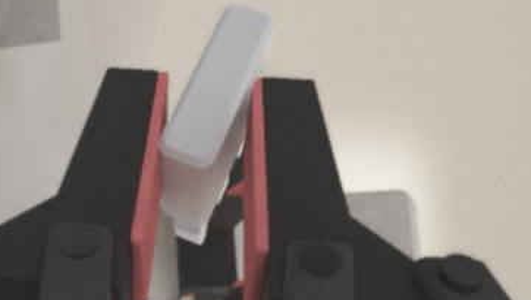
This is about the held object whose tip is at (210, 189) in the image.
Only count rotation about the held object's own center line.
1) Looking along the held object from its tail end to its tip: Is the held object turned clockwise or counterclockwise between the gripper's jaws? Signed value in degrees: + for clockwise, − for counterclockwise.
19.0
